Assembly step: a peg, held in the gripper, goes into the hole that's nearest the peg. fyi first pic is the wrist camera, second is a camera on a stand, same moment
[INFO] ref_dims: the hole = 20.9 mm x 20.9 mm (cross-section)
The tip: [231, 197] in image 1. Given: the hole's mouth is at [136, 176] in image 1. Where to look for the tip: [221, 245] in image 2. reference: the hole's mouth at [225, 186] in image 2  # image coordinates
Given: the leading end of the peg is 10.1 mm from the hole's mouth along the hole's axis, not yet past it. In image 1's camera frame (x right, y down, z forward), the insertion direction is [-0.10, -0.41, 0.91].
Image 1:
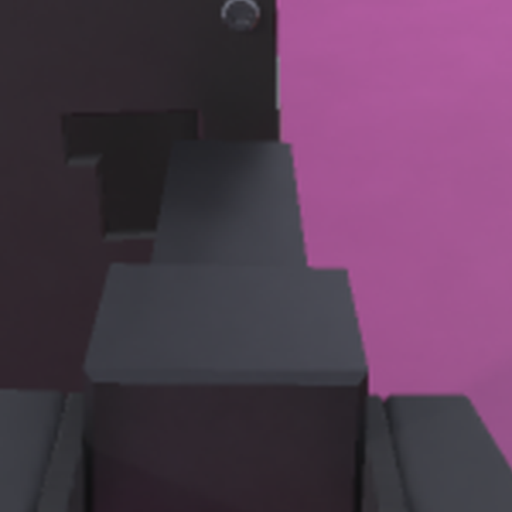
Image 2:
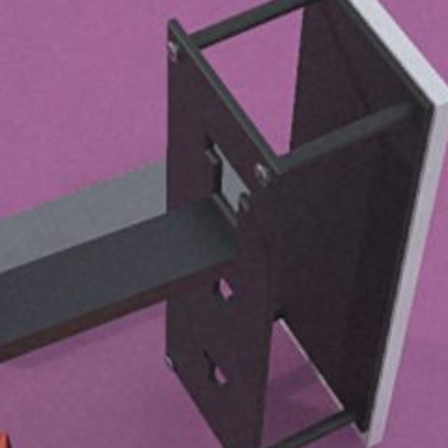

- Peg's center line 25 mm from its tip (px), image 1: [230, 244]
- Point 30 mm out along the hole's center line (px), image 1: [125, 253]
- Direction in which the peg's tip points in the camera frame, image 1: [-0.10, -0.29, 0.95]
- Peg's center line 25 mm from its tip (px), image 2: [134, 277]
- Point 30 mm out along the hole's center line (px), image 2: [123, 232]
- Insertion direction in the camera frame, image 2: [0.87, -0.40, 0.28]
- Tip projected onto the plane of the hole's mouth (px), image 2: [255, 229]
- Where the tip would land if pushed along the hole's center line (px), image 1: [231, 173]
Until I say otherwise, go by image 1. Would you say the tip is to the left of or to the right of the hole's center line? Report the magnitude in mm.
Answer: 15.3 mm right
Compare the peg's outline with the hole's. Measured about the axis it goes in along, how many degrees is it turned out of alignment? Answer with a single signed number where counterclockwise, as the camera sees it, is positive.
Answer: -4 degrees
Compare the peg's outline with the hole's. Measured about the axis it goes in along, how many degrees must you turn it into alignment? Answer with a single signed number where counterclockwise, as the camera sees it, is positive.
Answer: +4 degrees
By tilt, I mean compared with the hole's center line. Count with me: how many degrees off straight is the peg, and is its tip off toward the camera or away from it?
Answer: 7 degrees, away from the camera.
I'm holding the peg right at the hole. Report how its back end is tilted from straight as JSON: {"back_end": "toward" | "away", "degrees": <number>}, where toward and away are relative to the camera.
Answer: {"back_end": "toward", "degrees": 7}
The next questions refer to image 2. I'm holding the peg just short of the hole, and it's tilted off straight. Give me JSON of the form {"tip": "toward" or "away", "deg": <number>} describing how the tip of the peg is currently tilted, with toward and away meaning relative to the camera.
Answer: {"tip": "away", "deg": 6}
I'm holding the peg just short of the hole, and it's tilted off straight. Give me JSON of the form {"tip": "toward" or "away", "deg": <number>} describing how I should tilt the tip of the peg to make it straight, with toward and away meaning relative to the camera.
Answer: {"tip": "toward", "deg": 6}
